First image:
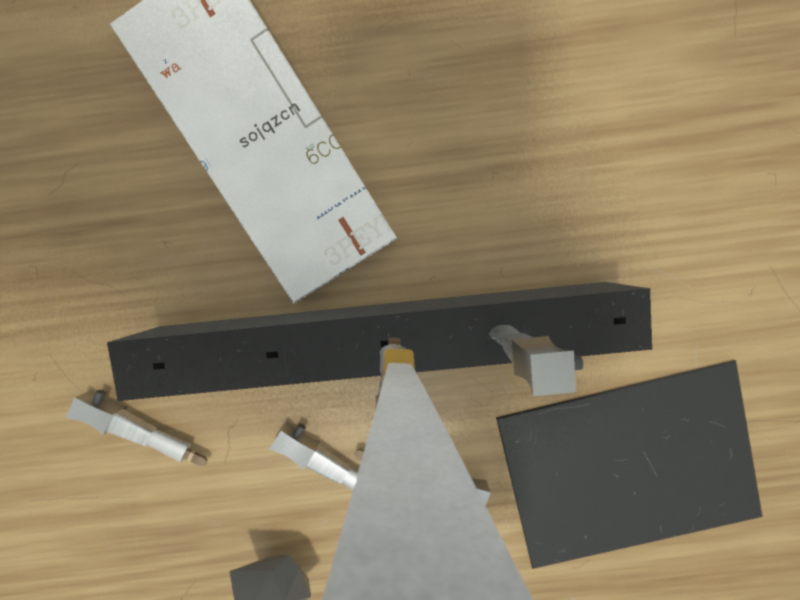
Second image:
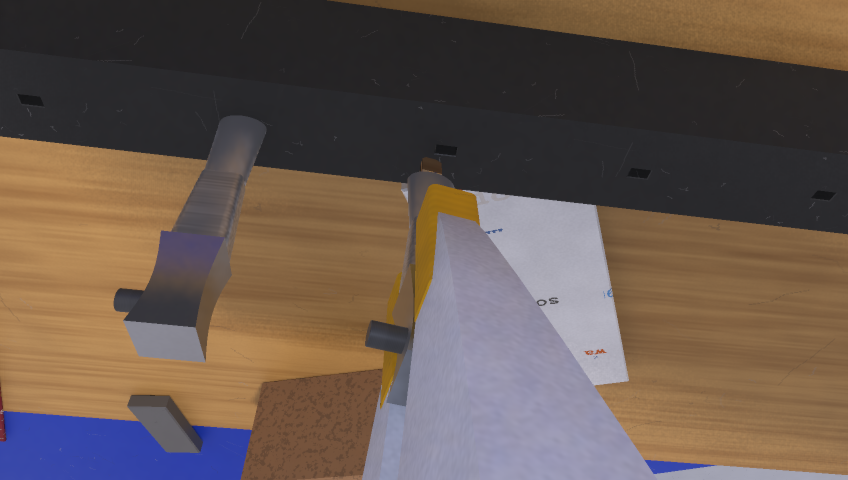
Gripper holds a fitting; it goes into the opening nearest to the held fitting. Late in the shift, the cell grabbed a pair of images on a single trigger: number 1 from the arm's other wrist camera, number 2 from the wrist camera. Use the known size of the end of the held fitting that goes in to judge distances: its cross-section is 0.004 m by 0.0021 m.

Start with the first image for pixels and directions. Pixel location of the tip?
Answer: [394, 339]
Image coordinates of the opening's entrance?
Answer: [386, 343]
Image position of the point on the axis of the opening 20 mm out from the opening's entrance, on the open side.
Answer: [384, 358]
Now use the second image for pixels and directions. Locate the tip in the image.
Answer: [430, 160]
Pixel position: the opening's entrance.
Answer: [446, 150]
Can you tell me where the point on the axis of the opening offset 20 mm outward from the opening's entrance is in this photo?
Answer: [445, 222]
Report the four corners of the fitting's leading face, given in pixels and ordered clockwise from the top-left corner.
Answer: [426, 157], [436, 159], [434, 164], [424, 161]
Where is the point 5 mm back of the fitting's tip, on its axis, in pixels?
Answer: [430, 172]
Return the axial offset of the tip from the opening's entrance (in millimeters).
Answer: 1.6
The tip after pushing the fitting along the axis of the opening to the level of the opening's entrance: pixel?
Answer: [430, 155]
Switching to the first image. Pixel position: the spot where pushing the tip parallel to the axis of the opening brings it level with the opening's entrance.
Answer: [394, 338]
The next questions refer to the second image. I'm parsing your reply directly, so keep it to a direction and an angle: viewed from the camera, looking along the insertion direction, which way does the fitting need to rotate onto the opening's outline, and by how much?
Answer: counterclockwise 9°
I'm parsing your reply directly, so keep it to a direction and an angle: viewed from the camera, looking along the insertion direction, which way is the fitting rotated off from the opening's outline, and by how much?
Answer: clockwise 9°
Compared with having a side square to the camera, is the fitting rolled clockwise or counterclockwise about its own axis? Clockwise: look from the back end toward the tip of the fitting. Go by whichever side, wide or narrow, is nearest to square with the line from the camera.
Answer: Clockwise
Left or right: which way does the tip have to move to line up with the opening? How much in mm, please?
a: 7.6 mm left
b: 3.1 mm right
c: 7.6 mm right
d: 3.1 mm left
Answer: b
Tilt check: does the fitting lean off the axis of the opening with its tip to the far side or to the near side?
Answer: Far side
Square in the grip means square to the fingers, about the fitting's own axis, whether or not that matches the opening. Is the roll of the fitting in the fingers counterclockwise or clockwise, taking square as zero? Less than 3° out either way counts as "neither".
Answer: neither
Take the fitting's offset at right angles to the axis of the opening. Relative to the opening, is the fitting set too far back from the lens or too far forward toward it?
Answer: Too far back from the lens, 1.4 mm.
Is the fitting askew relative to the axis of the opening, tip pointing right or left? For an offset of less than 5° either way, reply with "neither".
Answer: neither
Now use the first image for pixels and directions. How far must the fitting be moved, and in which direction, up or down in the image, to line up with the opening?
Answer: 2.1 mm down
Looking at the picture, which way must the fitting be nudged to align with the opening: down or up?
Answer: Down
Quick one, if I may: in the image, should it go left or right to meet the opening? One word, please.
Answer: left
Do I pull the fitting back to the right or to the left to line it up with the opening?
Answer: left
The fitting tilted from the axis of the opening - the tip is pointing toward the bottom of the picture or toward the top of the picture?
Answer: Up
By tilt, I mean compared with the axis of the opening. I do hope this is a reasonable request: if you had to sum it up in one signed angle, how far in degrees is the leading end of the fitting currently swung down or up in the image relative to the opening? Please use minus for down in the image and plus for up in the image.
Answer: +14°
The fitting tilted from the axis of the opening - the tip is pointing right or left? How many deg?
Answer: 1° left
